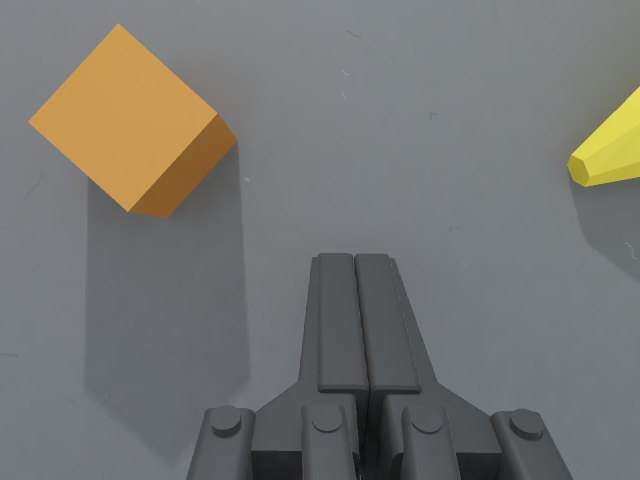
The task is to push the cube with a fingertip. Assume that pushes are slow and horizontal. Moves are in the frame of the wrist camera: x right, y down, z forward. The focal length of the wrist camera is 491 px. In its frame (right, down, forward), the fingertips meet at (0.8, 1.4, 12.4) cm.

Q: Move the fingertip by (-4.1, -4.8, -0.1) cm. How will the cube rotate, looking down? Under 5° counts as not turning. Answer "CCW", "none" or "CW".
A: CCW
